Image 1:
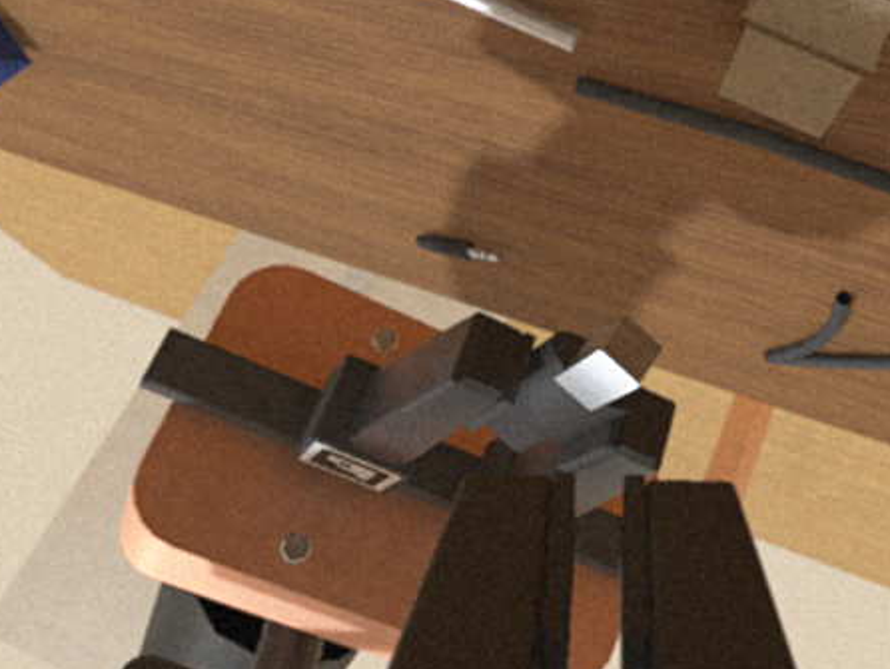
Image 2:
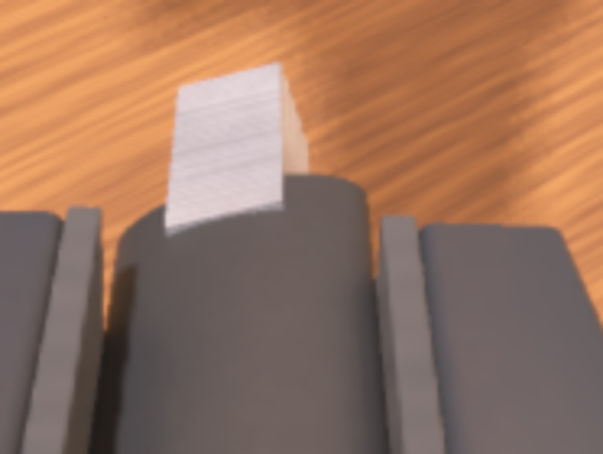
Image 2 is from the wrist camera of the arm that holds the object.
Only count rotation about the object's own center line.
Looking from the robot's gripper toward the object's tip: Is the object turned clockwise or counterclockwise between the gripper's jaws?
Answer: Counterclockwise

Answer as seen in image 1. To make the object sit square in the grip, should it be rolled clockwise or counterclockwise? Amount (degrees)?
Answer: Counterclockwise, 18°

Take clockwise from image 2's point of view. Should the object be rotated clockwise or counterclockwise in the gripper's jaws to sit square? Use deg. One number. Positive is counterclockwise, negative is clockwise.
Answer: -18

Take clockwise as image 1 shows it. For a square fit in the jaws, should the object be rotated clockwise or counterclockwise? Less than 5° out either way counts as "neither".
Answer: Counterclockwise
